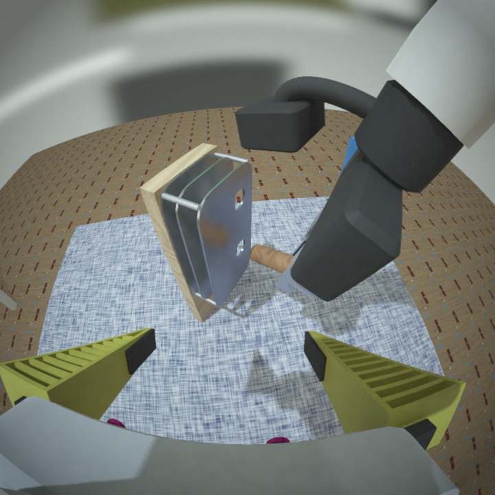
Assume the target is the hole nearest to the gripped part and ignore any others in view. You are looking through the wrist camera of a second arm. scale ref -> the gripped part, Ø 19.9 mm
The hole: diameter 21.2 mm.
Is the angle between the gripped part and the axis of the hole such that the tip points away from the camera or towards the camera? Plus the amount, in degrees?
Away, 32°

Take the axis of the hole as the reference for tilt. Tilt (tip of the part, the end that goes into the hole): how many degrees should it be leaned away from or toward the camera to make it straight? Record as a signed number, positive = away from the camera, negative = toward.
-32°

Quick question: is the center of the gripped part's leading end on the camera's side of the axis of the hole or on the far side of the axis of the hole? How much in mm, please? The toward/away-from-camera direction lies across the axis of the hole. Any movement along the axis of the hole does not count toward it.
Unclear from this view: somewhere between 10 mm to the camera's side and 5 mm to the far side. A closer look or another angle would help.

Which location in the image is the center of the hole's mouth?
(240, 247)

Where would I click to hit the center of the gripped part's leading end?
(256, 252)

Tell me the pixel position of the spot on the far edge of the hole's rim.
(243, 249)

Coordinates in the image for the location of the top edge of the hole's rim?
(244, 239)

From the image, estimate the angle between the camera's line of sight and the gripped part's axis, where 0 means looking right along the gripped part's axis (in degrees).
43°

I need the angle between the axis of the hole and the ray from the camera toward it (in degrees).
71°

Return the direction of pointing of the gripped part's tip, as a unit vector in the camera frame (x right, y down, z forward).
[-0.61, -0.23, 0.76]

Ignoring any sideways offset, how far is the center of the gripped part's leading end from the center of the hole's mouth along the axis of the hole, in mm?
19 mm

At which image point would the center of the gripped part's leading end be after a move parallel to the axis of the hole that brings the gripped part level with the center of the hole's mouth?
(241, 246)

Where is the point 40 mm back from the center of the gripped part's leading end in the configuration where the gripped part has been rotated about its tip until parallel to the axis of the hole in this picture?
(289, 266)
